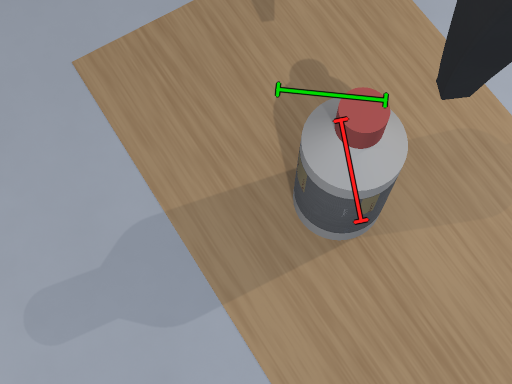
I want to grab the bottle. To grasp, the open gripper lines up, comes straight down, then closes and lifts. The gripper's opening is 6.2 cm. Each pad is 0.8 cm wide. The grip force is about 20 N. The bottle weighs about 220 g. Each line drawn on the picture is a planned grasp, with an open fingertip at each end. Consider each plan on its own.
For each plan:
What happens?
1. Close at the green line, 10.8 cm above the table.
A finger catches its edge, and pushes it aside.
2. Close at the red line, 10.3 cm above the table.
A finger hits the bottle on the way in.
